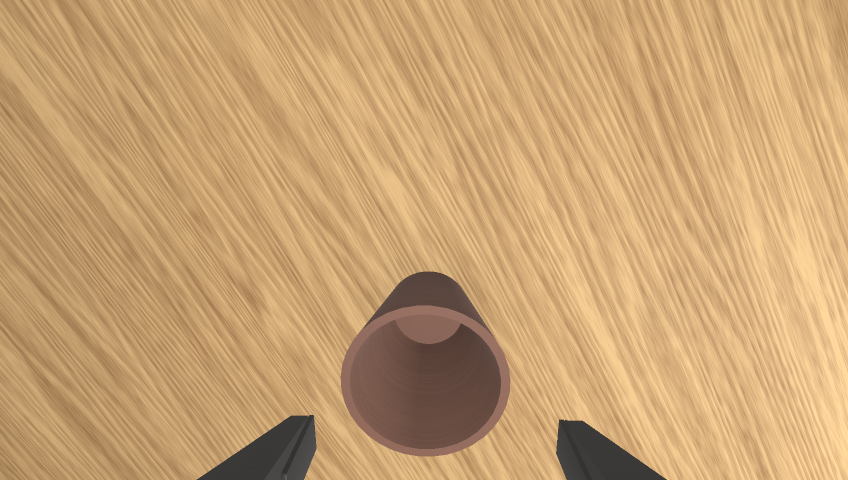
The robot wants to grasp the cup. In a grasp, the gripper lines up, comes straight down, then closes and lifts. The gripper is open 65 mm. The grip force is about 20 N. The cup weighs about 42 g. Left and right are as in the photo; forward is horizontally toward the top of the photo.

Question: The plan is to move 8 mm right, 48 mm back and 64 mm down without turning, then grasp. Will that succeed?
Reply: No

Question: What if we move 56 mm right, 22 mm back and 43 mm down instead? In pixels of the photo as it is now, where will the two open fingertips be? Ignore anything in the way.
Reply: [495, 404] and [664, 407]
